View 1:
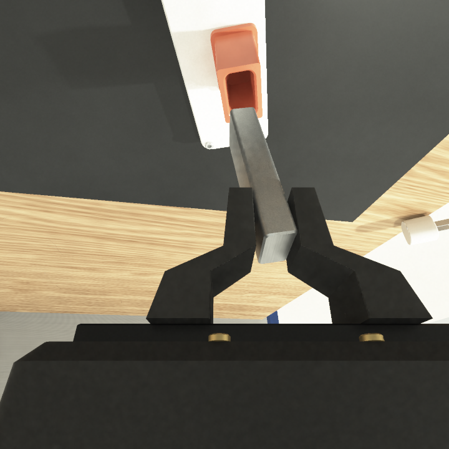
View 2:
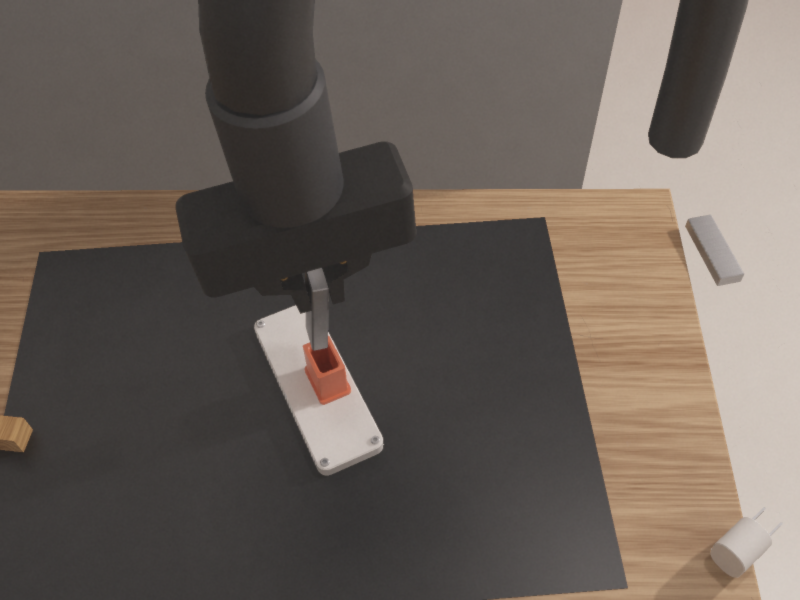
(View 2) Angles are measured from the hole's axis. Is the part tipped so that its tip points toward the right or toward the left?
Its tip points toward the left.
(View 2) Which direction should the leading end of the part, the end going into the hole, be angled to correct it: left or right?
right
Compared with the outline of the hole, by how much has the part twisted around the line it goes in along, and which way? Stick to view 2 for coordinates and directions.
Clockwise, 9°.
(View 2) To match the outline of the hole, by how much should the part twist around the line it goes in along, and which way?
Anticlockwise, 9°.
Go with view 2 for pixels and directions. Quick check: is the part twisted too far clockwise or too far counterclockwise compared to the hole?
clockwise
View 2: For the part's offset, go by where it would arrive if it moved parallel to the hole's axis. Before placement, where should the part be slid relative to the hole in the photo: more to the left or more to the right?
It should be slid more to the right.
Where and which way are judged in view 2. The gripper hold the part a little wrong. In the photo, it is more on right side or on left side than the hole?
Left side
